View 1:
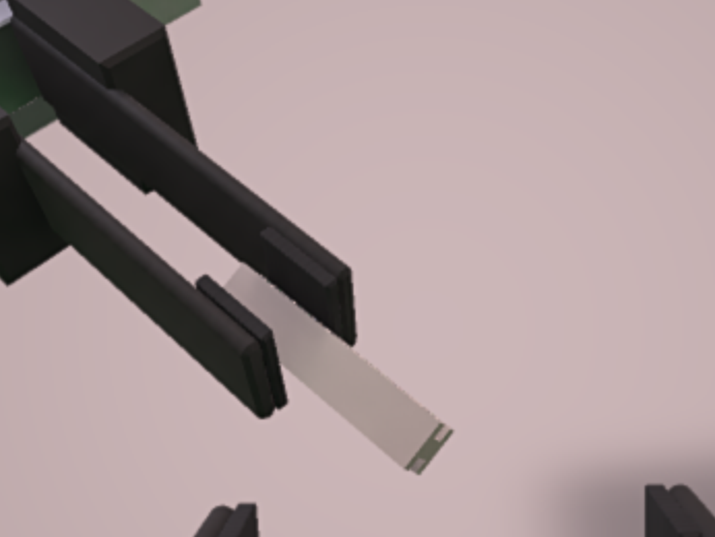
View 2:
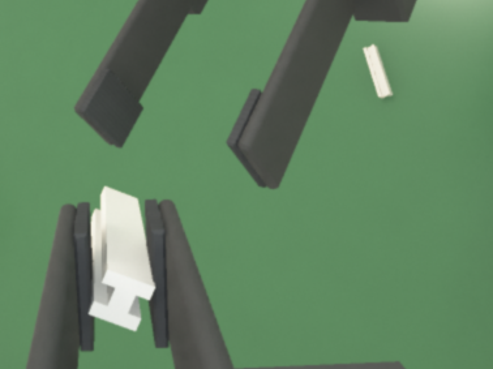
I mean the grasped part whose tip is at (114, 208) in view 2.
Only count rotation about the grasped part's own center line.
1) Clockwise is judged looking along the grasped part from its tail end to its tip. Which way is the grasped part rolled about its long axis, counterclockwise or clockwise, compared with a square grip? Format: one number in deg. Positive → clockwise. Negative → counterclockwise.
25

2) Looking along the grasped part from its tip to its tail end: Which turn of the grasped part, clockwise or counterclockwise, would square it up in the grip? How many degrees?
25 degrees clockwise
